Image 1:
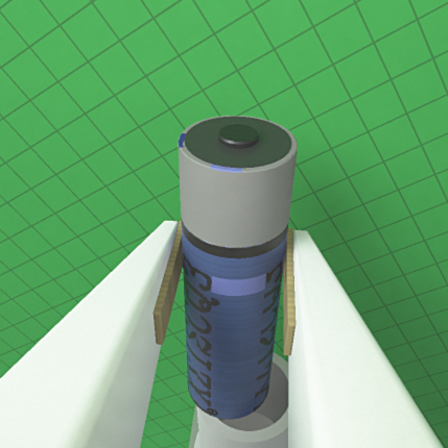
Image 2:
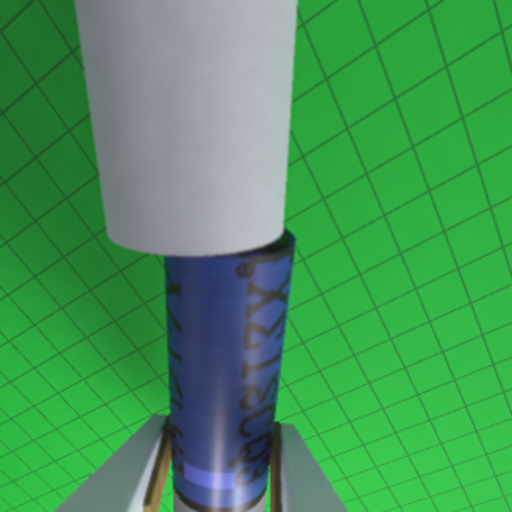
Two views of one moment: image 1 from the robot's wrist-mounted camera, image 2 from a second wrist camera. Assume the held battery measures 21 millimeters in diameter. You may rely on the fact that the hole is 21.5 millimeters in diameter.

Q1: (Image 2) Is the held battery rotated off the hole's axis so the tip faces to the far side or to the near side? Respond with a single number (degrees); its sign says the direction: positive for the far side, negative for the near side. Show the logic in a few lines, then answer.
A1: Tip at (229,232)
50 mm back along its center line: (220,465)
If it were straight, that would be at (229,466)
The difference has a component of 0.8 px to the far side
At about 3.24 px/mm, that's 0.8 / 3.24 = 0.2 mm
Its back end leans asin(0.2 / 50) = 0° that way
So: 0
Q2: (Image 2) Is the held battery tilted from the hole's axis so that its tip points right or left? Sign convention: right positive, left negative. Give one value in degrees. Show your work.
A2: Tip at (229,232)
50 mm back along its center line: (220,465)
If it were straight, that would be at (229,466)
The difference has a component of 9.0 px left
At about 4.62 px/mm, that's 9.0 / 4.62 = 1.9 mm
Its back end leans asin(1.9 / 50) = 2° that way, so its tip points right
So: 2
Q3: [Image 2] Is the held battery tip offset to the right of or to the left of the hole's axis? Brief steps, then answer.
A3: Tip at (229,232), hole at (195,227)
Gap along the axis ≈ 1.1 mm
Pushed straight in, it lands at (229,225)
Its miss has a component of 34.0 px right
Scale that way ≈ 6.42 px/mm
Offset = 34.0 / 6.42 = 5.3 mm
So: right
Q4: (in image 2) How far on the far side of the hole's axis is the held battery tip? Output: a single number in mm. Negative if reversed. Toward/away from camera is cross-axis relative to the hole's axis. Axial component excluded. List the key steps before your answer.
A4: Image 2: tip at (229,232), hole at (195,227)
Image 1: tip at (228,381), hole at (248,389)
Let g be the gap along the axis, d the offset away from image 2's camera, and s the offset to the right in image 2
s ≈ 5.3 mm
In image 2 it looks 0.9 mm out along the axis: 0.97 g - 0.26 d + 0.01 s = 0.9
In image 1 it looks 2.0 mm out along the axis: 0.55 g + 0.83 d + 0.12 s = 2.0
Solving: g = 1.1 mm, d = 0.9 mm
So: 0.9
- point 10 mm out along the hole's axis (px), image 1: (248,365)
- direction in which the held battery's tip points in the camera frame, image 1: [-0.03, 0.83, 0.55]
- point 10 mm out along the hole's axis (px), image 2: (198,288)
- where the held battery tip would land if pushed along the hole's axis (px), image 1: (228,383)
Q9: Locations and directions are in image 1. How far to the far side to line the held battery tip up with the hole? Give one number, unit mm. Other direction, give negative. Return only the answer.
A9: -1.8
